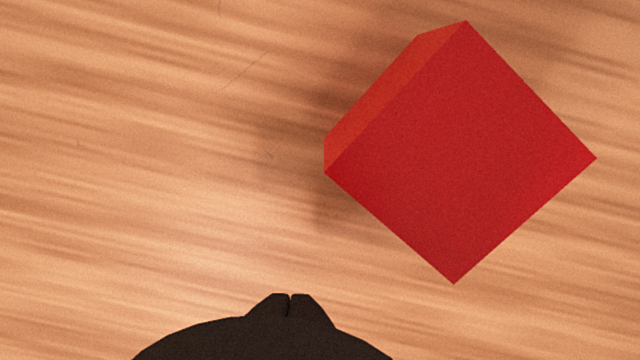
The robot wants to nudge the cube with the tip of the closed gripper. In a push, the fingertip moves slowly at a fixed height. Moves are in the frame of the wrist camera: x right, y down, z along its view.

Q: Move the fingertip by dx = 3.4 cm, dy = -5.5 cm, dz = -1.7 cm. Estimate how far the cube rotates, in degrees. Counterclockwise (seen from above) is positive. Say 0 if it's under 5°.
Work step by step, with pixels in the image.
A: The push goes from [290, 308] to [396, 149].
In the image, it goes mostly up.
The center of mass is at [433, 146]. Projected to the push's height, it's at [442, 153].
The push's line passes left of the center of mass.
Pushing up, left of the center of mass, turns it clockwise.
Answer: -14

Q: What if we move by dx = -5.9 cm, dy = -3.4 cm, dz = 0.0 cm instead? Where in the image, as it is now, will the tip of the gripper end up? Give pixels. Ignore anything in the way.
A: [121, 210]

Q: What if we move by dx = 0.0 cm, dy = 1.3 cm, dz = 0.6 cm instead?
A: [291, 339]

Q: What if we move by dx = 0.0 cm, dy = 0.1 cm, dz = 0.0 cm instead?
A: [290, 312]
